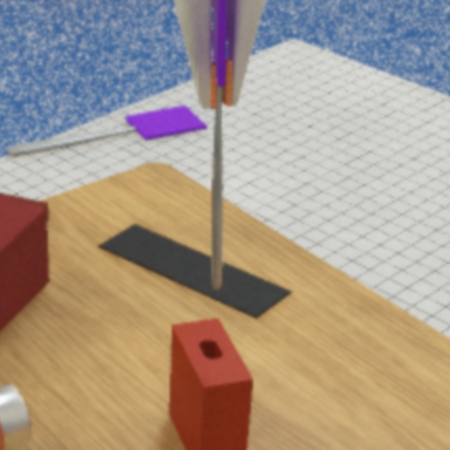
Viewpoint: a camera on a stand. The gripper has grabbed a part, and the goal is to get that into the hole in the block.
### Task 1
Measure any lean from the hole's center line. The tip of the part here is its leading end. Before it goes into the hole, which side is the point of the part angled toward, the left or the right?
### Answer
It's angled toward the right.
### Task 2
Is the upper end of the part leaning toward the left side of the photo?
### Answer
Yes
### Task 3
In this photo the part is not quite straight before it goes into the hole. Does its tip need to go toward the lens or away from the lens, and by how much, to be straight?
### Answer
Away from the lens, 6°
